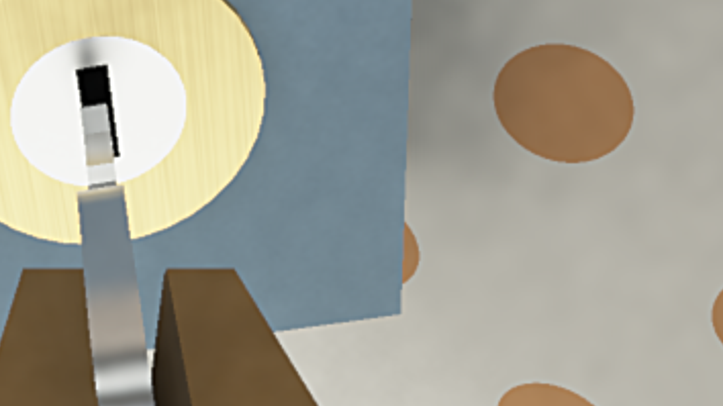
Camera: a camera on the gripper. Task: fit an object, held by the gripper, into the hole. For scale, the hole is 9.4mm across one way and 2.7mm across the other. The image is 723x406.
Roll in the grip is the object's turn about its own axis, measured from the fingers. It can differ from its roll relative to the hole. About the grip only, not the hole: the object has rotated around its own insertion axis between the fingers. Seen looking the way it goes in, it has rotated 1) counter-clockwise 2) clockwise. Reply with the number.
1
